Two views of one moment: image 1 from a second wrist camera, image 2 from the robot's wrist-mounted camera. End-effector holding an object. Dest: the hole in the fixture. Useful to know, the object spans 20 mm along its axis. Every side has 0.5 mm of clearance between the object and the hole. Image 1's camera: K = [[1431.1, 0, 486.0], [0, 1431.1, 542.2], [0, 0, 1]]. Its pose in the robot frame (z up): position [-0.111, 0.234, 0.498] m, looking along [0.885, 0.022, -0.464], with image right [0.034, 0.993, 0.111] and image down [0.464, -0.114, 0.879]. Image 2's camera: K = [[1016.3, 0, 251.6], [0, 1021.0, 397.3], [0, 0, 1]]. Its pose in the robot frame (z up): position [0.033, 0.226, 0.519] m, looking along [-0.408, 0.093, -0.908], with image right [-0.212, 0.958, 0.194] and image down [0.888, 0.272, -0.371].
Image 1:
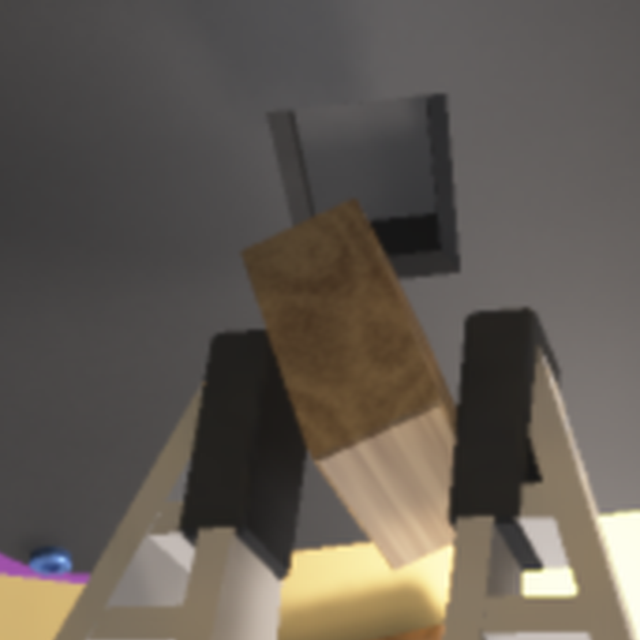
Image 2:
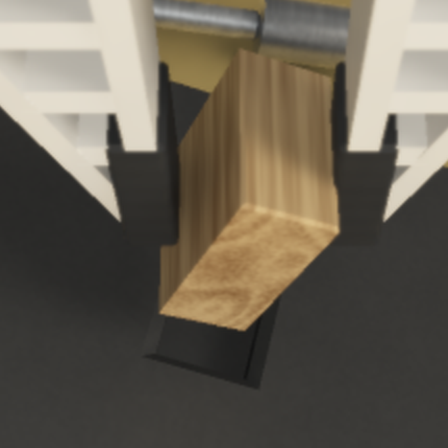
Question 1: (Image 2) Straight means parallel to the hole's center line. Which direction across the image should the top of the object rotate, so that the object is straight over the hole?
Left
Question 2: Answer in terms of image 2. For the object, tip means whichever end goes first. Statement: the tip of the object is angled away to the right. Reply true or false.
false
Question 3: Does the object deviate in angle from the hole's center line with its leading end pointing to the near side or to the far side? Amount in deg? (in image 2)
5.4° to the near side
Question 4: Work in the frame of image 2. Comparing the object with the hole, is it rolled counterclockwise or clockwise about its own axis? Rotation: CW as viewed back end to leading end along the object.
counterclockwise
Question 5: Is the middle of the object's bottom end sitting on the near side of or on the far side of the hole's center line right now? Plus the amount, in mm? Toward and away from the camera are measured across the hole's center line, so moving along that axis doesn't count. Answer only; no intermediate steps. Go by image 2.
0.9 mm to the near side
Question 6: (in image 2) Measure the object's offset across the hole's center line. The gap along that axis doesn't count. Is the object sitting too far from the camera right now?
No
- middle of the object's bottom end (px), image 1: (336, 291)
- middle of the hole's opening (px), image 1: (371, 199)
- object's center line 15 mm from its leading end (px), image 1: (393, 438)
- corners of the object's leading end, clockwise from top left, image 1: (238, 248), (354, 193), (423, 330), (321, 377)
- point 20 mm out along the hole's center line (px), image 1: (391, 410)
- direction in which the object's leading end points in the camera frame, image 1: [-0.33, -0.79, 0.52]
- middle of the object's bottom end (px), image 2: (202, 251)
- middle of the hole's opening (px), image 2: (221, 290)
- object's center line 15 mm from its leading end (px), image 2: (264, 170)
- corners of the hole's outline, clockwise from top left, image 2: (196, 211), (282, 237), (249, 374), (156, 348)
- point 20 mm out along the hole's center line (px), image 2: (257, 190)
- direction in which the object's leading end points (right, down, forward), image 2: [-0.42, 0.37, 0.83]
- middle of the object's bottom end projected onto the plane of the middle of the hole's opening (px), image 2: (191, 288)
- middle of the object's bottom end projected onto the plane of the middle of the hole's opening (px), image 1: (330, 210)
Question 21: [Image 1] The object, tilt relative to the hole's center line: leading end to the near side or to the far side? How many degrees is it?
5.6° to the far side
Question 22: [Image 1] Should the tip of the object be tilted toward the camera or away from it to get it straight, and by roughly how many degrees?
Toward the camera, 5.6°
